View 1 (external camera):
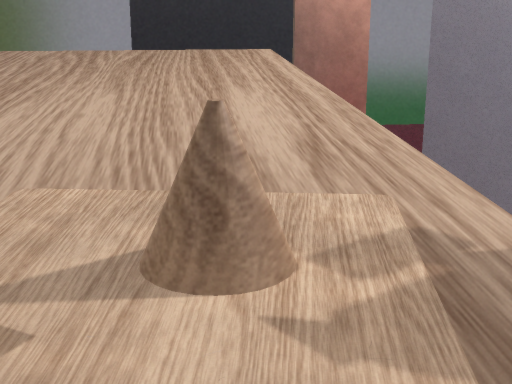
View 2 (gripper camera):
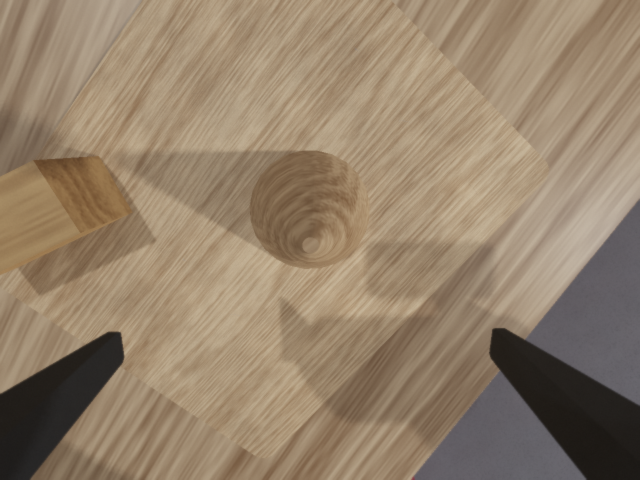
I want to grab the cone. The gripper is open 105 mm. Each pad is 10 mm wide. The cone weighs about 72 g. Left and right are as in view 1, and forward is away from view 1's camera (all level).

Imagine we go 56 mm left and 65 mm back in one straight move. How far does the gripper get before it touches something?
All the way
